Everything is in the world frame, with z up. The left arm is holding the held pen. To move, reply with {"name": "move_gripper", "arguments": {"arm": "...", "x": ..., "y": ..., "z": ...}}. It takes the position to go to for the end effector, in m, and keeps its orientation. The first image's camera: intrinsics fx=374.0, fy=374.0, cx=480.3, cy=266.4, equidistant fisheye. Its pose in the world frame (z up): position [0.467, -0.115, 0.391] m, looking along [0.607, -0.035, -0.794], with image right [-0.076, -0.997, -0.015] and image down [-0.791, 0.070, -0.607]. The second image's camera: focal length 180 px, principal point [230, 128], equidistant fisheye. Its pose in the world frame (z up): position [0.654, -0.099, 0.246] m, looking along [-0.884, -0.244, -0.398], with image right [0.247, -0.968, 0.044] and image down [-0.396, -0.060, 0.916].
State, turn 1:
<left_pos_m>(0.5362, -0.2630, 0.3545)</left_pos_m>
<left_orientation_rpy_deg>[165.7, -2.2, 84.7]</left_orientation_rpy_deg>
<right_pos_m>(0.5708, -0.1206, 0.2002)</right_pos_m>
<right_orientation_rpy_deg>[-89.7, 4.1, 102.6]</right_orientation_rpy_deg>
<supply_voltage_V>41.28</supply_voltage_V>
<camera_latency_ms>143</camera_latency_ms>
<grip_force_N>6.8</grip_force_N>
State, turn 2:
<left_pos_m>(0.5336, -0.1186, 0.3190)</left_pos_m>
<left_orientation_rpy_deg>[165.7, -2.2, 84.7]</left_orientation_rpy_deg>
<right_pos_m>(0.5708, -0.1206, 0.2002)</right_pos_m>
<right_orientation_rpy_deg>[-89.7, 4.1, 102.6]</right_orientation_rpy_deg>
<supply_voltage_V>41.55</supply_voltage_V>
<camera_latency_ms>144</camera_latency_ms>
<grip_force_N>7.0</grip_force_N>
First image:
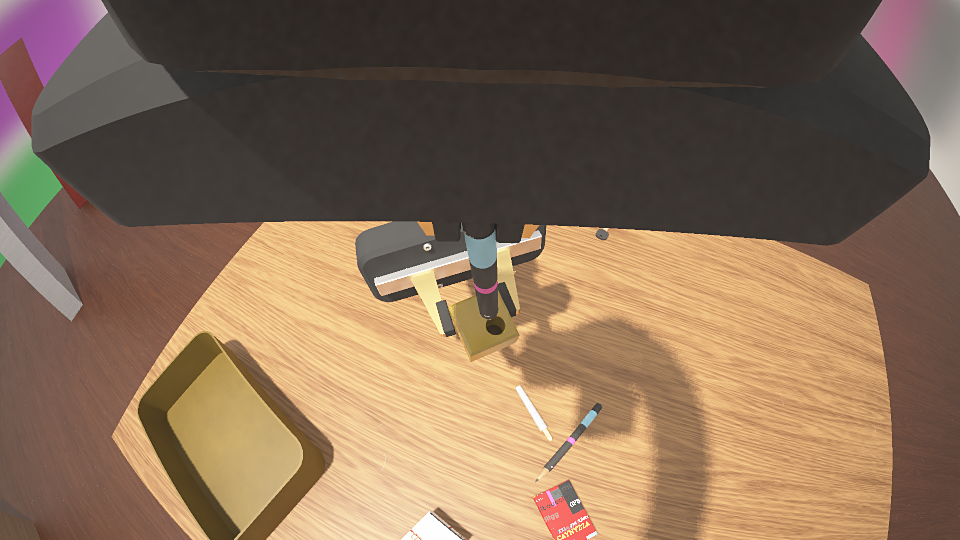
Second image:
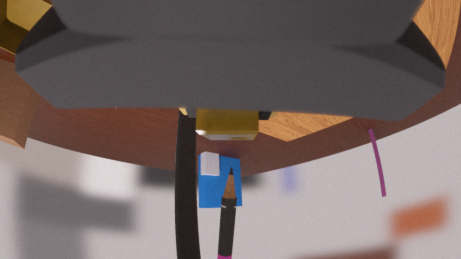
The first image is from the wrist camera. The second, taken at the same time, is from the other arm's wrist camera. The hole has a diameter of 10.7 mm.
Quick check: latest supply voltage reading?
41.55 V
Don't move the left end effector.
{"name": "move_gripper", "arguments": {"arm": "left", "x": 0.5336, "y": -0.1186, "z": 0.3190}}
